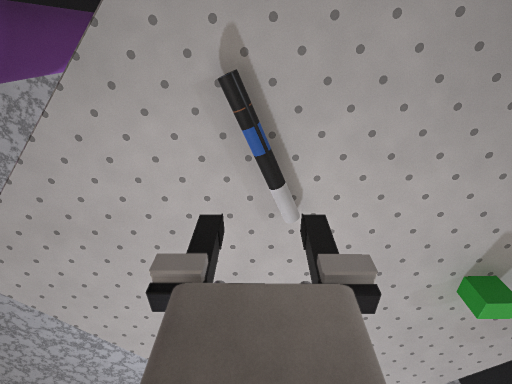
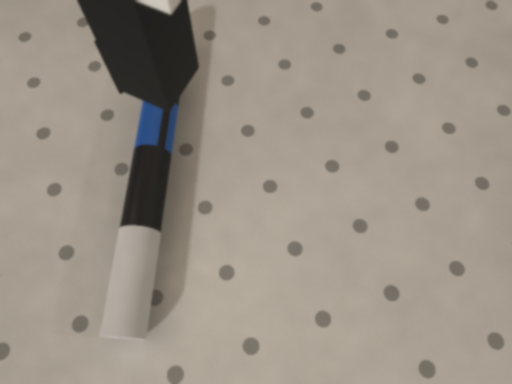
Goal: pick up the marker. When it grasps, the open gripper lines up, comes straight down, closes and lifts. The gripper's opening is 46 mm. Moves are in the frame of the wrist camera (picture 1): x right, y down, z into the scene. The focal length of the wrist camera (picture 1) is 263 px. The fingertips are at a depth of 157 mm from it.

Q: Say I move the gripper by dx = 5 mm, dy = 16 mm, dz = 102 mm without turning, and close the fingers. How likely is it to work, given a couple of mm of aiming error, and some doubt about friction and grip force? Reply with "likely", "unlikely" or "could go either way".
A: unlikely

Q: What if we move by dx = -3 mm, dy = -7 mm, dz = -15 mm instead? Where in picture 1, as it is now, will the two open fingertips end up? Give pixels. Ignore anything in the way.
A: (215, 212) and (300, 212)

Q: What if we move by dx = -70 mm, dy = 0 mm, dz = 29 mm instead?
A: (130, 217) and (195, 217)
